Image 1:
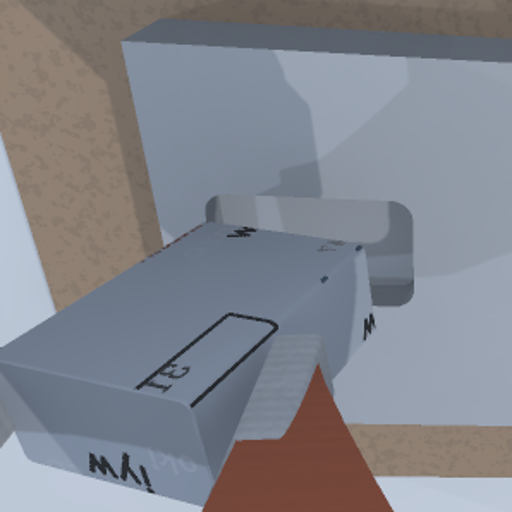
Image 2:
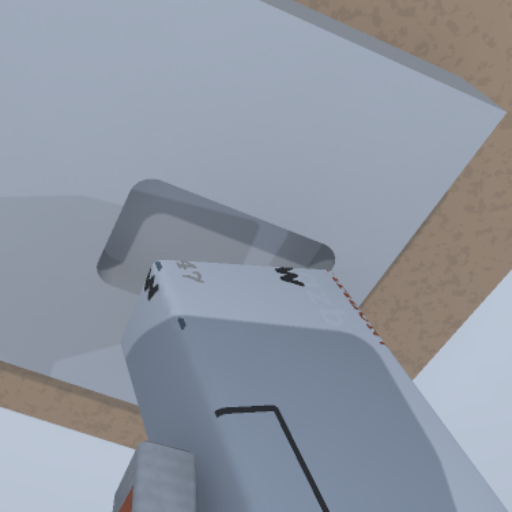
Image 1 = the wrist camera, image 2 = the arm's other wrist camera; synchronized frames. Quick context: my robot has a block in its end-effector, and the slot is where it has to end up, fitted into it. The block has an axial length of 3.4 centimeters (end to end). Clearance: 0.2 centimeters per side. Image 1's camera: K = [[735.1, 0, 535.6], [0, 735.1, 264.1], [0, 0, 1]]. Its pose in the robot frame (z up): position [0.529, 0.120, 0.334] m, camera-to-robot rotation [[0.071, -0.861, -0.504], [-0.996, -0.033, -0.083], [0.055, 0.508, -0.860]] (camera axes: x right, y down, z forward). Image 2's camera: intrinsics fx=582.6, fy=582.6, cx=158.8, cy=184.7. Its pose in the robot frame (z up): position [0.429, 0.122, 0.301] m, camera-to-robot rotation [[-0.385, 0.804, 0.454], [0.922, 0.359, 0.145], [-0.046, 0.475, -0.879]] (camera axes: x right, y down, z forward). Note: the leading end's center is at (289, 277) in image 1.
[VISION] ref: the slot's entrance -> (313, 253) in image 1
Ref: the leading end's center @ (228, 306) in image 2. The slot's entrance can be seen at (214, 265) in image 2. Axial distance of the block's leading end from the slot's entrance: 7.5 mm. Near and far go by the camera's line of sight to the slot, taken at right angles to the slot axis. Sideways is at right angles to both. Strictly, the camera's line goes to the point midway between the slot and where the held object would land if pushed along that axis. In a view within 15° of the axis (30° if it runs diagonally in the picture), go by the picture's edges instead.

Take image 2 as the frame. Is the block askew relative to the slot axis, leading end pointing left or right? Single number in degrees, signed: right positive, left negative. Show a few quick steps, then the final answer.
Leading end at (228, 306)
20 mm back along its center line: (300, 450)
If it were straight, that would be at (240, 440)
The difference has a component of 60.8 px right
At about 10.08 px/mm, that's 60.8 / 10.08 = 6.0 mm
Its tail end leans asin(6.0 / 20) = 17° that way, so its leading end points left
Answer: -17
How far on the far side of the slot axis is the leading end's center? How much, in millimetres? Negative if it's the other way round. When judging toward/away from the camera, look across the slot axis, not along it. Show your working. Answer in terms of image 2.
Image 2: leading end at (228, 306), slot at (214, 265)
Image 1: leading end at (289, 277), slot at (313, 253)
Let g be the gap along the axis, d the offset away from image 2's camera, and s the offset to the right in image 2
s ≈ 1.5 mm
In image 2 it looks 5.3 mm out along the axis: 0.59 g + 0.81 d - 0.01 s = 5.3
In image 1 it looks 4.4 mm out along the axis: 0.53 g - 0.52 d + 0.67 s = 4.4
Solving: g = 7.5 mm, d = 1.1 mm
Answer: 1.1
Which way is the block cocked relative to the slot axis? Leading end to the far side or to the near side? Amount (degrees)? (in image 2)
Near side, 10°
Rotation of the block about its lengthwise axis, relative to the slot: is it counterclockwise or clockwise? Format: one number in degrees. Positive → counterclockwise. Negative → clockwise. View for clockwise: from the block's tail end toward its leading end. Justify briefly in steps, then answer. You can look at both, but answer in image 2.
Across its leading end, its midline runs from (134, 304) to (310, 309)
Matched to the slot, that would run from (137, 297) to (306, 314)
So it's rolled about 5° counterclockwise
Answer: 5
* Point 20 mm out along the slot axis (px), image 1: (281, 330)
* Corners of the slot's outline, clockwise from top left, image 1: (201, 193), (412, 201), (414, 307), (220, 301)
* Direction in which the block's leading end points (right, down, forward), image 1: [0.29, -0.46, 0.84]
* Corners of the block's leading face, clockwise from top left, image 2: (153, 257), (334, 269), (287, 345), (117, 345)
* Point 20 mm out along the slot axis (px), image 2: (220, 374)
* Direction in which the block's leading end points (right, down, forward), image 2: [-0.27, -0.57, 0.77]
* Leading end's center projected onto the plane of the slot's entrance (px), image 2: (225, 271)
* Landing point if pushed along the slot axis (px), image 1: (300, 251)
